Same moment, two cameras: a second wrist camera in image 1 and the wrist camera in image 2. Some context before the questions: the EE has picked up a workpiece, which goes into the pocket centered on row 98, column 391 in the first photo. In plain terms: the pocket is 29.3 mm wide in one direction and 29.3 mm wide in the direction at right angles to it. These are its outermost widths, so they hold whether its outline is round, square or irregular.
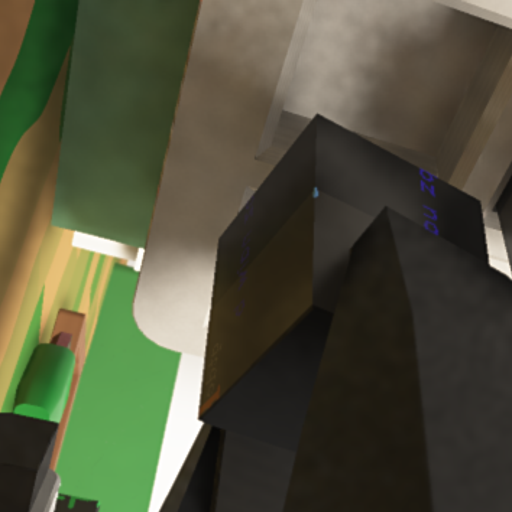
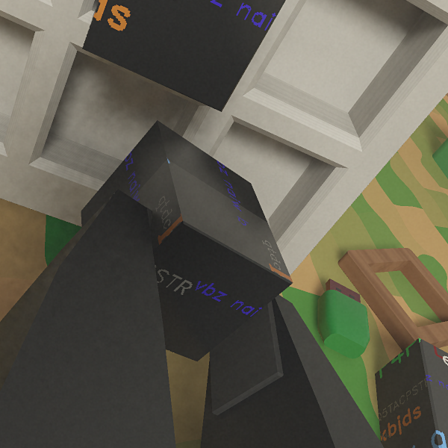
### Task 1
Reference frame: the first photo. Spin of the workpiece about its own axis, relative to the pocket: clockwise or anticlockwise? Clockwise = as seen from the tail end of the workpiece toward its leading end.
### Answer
Clockwise

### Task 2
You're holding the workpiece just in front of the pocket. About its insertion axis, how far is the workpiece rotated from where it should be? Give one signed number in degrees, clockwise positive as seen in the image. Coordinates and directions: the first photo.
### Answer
+15°

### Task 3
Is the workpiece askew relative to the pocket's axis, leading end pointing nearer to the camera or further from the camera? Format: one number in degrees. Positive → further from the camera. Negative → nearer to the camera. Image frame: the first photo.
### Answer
-9

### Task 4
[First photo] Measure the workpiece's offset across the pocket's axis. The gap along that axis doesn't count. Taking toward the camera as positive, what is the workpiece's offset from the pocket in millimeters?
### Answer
-12 mm

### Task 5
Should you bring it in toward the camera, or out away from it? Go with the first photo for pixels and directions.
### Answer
In toward the camera

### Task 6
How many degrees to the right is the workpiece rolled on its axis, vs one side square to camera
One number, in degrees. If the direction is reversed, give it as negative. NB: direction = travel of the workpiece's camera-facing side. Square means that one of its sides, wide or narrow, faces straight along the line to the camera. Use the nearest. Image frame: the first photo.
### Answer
34
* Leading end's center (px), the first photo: [346, 218]
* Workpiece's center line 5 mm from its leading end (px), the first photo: [346, 243]
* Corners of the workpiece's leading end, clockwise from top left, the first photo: [317, 111], [480, 199], [369, 302], [218, 237]
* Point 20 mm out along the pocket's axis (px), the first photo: [397, 171]
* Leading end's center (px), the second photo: [166, 196]
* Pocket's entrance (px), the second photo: [116, 136]
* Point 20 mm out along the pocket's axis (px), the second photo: [107, 185]
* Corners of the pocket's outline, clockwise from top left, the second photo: [75, 54], [199, 109], [148, 203], [38, 161]
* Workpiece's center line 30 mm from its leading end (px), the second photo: [188, 290]
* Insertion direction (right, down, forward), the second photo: [0.00, -0.69, 0.72]
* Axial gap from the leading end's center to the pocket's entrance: 12 mm
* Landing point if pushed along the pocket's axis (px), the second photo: [167, 166]
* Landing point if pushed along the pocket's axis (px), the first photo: [346, 173]
